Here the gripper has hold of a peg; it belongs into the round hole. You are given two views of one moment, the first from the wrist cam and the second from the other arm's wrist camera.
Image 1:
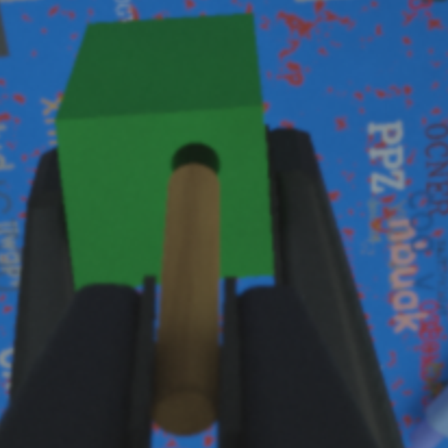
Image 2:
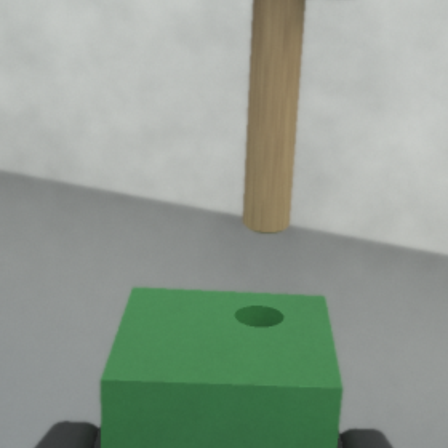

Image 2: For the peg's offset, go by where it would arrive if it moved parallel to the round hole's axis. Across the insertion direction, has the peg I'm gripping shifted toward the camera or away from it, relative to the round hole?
It has shifted away from the camera.
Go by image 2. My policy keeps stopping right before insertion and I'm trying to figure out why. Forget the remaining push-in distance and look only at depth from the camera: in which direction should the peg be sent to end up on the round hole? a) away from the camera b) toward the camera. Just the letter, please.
b
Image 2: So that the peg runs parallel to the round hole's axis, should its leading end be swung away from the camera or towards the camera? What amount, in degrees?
towards, 5°
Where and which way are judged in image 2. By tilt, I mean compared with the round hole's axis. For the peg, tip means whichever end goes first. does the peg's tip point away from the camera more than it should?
yes
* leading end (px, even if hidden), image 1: (193, 184)
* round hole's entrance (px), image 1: (195, 164)
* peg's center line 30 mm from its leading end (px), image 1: (186, 375)
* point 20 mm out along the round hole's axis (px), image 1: (192, 251)
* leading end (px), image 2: (265, 225)
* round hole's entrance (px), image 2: (259, 316)
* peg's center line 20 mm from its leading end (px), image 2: (276, 52)
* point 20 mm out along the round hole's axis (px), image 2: (270, 148)
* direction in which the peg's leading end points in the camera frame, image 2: [-0.08, 0.91, 0.42]
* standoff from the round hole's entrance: 10.3 mm
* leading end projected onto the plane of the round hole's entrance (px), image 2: (260, 306)
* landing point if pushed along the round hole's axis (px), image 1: (195, 144)
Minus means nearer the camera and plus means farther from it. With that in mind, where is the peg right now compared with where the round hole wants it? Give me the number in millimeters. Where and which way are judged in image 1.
-2.6 mm
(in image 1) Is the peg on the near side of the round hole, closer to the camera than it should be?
Yes
